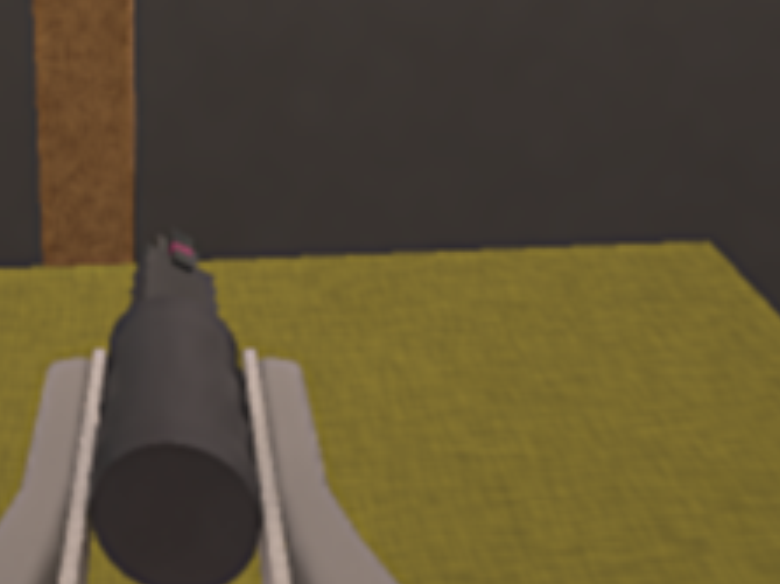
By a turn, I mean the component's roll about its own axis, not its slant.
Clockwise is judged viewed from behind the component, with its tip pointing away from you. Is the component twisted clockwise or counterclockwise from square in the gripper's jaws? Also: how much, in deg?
26 degrees clockwise
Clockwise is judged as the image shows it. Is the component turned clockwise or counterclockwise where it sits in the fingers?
Clockwise
